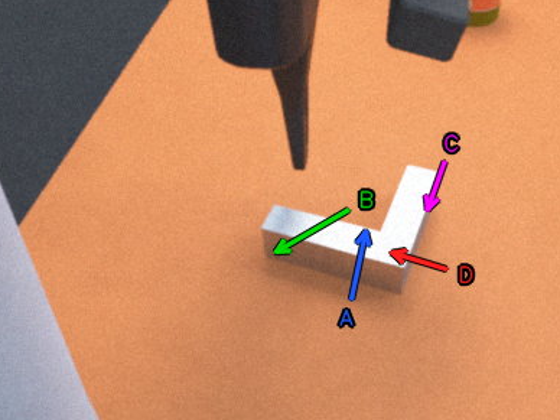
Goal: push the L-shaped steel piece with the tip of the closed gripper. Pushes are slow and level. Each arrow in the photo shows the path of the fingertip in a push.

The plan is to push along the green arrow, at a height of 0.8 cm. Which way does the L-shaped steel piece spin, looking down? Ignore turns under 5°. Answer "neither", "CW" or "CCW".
CCW

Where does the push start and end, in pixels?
From [347, 210] to [276, 251]
